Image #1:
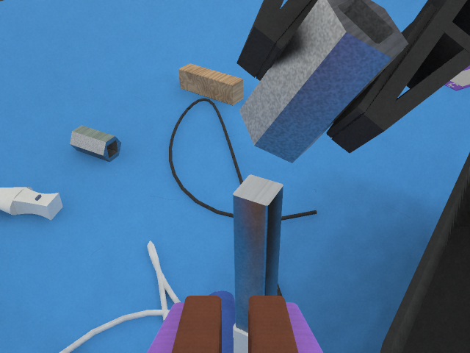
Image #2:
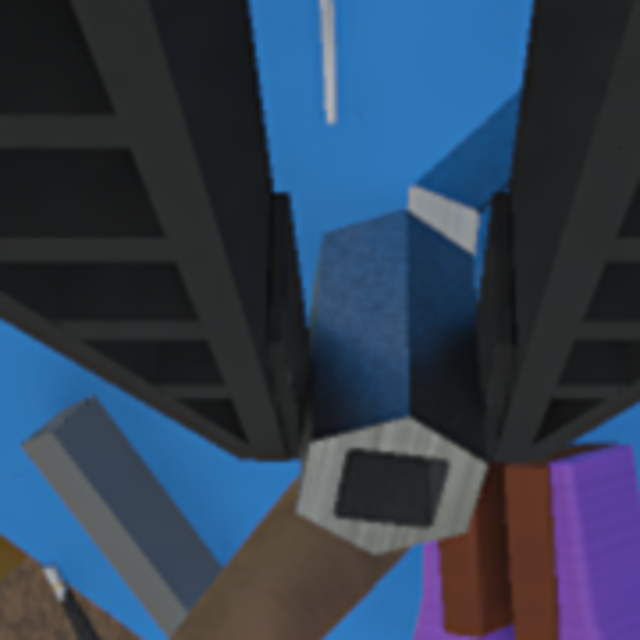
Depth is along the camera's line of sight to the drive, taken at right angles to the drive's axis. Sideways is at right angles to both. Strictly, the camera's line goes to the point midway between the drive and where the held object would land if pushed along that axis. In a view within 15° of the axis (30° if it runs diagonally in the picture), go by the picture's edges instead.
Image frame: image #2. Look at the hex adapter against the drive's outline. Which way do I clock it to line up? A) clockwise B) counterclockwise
B
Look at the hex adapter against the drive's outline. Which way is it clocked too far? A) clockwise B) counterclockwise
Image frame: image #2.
A
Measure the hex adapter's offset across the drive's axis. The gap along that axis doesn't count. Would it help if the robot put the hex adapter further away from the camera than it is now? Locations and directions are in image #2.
Yes
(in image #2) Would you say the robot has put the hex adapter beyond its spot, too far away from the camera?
No
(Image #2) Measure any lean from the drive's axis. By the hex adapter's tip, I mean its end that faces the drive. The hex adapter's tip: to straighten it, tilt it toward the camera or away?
Toward, by 18°.
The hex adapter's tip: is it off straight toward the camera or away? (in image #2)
Away, by 18°.
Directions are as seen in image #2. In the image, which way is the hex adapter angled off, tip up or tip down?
Tip up
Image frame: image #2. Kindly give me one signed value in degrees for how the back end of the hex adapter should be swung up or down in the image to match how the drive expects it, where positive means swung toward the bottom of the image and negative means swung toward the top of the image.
-27°
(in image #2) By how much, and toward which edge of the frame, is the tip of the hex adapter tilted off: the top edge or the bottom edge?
27° toward the top edge
